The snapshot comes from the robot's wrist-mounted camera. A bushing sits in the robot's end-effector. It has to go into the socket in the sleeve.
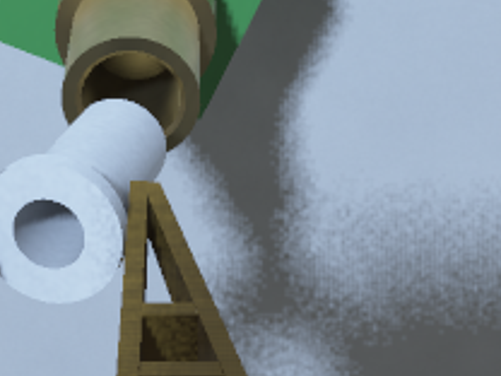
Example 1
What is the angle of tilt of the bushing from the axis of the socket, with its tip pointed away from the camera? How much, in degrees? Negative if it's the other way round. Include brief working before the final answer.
Tip at [119, 145]
20 mm back along its center line: [55, 225]
If it were straight, that would be at [110, 259]
The difference has a component of 24.1 px towards the camera
At about 9.5 px/mm, that's 24.1 / 9.5 = 2.5 mm
Its tail end leans asin(2.5 / 20) = 7° that way, so its tip points away from the camera
Answer: +7
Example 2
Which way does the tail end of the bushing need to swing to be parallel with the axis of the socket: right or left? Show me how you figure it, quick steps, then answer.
Tip at [119, 145]
20 mm back along its center line: [55, 225]
If it were straight, that would be at [110, 259]
The difference has a component of 56.9 px left
At about 11.5 px/mm, that's 56.9 / 11.5 = 4.9 mm
Its tail end leans asin(4.9 / 20) = 14° that way, so its tip points right
Answer: Right
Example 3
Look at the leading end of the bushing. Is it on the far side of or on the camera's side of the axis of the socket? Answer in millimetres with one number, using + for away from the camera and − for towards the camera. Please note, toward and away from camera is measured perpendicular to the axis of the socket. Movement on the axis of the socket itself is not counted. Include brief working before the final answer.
Tip at [119, 145], socket at [130, 100]
Gap along the axis ≈ 11.0 mm
Pushed straight in, it lands at [123, 93]
Its miss has a component of 6.2 px towards the camera
Scale that way ≈ 8.31 px/mm
Offset = 6.2 / 8.31 = 0.7 mm
Answer: -0.7
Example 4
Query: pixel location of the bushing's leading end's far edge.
[114, 189]
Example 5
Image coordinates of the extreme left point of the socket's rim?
[80, 96]
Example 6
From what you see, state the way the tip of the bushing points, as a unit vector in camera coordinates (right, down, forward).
[0.23, -0.41, 0.88]
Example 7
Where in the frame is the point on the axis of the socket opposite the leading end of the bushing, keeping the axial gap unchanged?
[127, 152]
